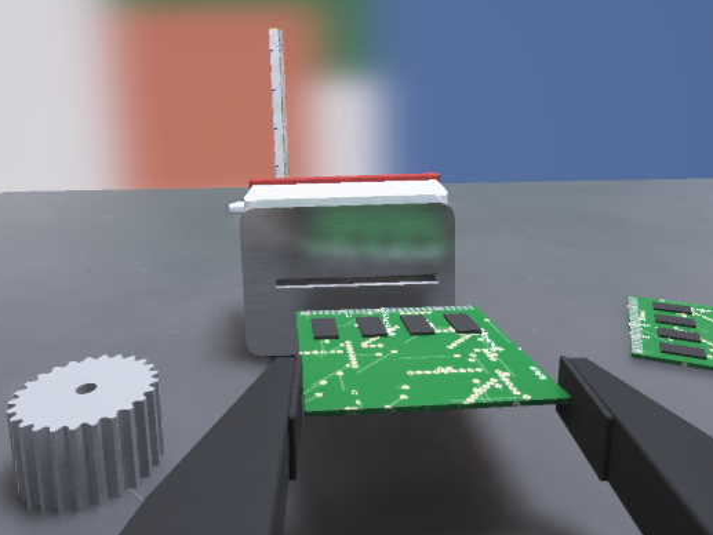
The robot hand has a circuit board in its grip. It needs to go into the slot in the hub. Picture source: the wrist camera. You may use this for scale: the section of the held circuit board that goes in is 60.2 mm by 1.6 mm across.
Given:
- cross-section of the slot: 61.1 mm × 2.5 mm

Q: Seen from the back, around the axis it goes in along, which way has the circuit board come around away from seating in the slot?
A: Clockwise

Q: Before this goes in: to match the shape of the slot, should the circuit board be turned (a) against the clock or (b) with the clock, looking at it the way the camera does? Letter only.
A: a

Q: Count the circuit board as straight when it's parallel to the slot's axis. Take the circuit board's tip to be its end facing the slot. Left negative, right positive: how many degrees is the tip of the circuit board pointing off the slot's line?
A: -6°

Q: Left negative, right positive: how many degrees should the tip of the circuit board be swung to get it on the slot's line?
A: 6°

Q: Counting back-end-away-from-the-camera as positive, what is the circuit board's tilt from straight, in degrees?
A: -3 degrees

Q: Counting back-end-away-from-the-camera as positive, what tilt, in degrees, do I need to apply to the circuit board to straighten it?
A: 3 degrees

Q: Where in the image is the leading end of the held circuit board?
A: (386, 310)

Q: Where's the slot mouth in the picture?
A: (356, 281)

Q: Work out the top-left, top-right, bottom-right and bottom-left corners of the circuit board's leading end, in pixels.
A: (298, 311), (472, 305), (472, 309), (298, 315)

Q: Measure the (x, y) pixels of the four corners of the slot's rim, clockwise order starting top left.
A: (276, 280), (436, 275), (436, 281), (277, 286)

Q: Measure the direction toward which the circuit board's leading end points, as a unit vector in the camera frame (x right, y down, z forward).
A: [-0.10, -0.07, 0.99]

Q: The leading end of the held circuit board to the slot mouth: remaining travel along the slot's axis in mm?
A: 28.5 mm

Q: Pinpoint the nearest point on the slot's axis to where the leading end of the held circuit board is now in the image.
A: (360, 312)

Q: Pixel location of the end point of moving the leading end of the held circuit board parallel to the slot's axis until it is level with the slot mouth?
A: (380, 279)
